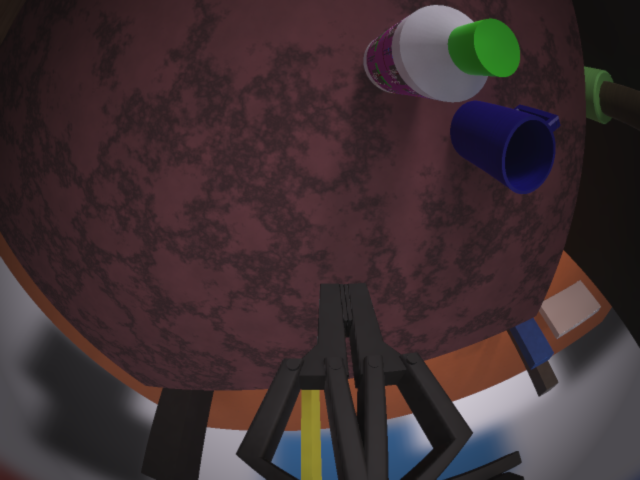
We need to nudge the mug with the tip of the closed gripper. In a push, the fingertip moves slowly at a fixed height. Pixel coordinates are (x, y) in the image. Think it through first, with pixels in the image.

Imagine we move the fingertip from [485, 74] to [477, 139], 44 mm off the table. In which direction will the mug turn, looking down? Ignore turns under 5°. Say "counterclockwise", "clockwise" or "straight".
Center of mass: [501, 137]
Looking along the push, its line passes 33 mm right of the center of mass.
Pushing on the right turns it counterclockwise.
Answer: counterclockwise
